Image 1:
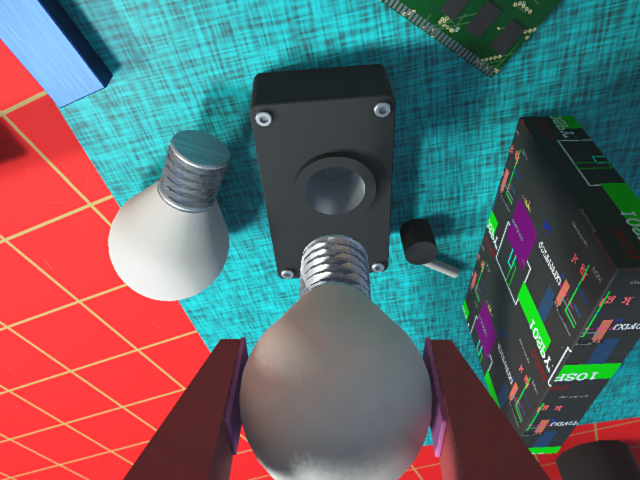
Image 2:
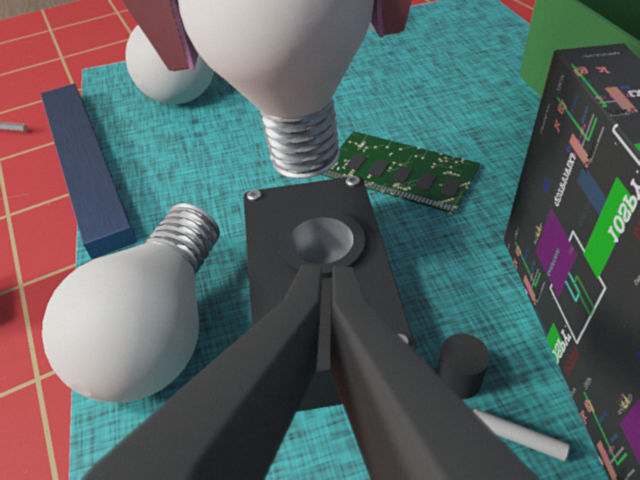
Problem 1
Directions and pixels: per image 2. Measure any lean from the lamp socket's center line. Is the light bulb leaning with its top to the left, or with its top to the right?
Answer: Top to the left

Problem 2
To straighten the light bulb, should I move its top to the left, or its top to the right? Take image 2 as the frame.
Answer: Top to the right

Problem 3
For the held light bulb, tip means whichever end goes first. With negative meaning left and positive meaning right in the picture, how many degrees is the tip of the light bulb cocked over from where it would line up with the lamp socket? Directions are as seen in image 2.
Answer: 4°

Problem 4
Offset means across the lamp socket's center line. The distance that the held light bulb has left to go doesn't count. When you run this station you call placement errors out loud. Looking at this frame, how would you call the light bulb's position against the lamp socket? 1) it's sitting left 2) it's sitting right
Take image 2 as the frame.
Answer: 1

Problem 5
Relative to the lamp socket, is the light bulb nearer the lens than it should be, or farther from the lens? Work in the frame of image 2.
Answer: Farther
